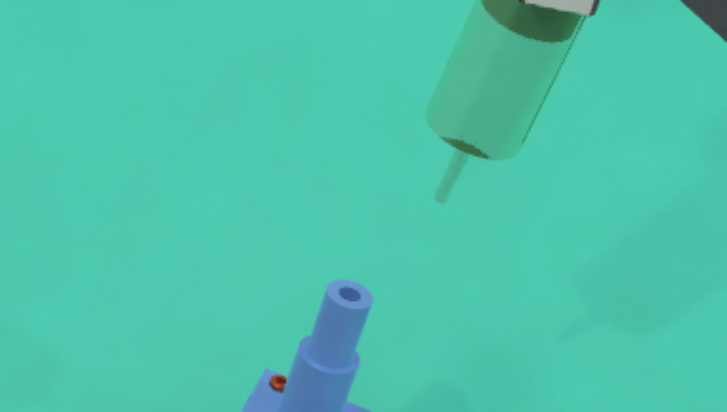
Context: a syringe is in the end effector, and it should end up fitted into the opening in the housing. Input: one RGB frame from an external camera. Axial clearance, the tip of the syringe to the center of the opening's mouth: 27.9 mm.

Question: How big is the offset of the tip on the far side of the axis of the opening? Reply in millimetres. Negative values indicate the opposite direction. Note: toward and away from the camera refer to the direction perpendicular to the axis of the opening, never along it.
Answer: 8

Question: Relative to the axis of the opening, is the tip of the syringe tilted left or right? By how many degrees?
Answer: Left, 4.7°

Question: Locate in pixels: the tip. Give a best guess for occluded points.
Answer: [439, 199]

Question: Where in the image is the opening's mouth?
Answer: [349, 294]

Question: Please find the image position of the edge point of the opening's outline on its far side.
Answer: [352, 288]

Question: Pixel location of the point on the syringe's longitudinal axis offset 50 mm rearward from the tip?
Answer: [524, 21]

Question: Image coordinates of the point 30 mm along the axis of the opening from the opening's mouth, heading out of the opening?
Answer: [384, 193]

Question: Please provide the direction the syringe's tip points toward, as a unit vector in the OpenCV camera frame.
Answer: [-0.25, 0.75, 0.61]

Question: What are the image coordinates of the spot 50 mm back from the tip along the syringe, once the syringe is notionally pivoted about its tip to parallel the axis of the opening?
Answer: [506, 16]

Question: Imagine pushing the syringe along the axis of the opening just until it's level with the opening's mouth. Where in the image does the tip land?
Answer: [405, 293]
